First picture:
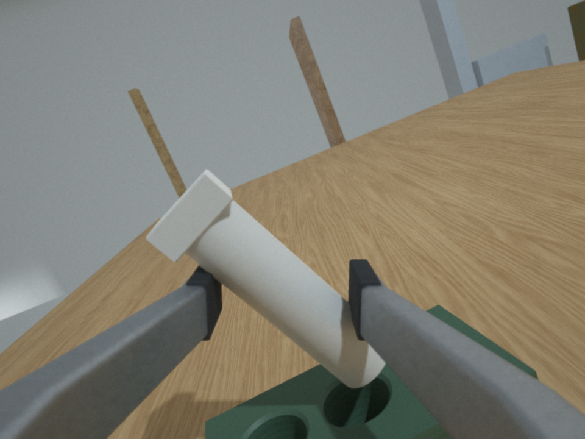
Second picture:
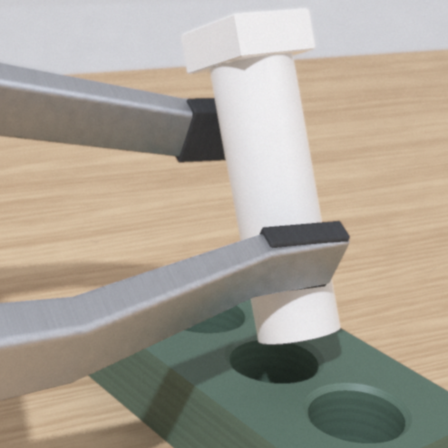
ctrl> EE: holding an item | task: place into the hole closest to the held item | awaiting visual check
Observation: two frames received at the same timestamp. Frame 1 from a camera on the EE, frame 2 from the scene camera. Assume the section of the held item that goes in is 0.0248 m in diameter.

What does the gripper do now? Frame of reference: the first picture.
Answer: Swing the item's top 24.0 deg to the right, pivoting on its tip. Move the item 10 mm to the left. Then slide it straight in.
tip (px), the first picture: (365, 359)
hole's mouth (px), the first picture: (354, 396)
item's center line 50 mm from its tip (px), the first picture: (272, 280)
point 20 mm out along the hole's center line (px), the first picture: (336, 355)
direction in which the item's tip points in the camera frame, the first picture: [0.72, 0.65, 0.24]
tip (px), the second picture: (299, 333)
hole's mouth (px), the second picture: (274, 357)
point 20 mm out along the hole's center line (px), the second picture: (280, 299)
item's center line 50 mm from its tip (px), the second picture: (269, 168)
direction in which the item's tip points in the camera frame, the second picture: [0.18, 0.98, 0.06]
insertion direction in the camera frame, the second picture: [-0.06, 0.92, 0.39]
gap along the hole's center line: 13 mm
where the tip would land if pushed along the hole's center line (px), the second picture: (295, 371)
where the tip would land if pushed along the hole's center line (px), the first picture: (376, 385)

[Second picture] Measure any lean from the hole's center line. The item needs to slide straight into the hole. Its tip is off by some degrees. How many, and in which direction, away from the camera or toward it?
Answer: 18.6 degrees, toward the camera.

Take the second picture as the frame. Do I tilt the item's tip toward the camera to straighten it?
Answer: No.

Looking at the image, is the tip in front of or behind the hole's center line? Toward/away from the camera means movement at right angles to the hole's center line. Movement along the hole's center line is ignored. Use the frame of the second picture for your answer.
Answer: in front
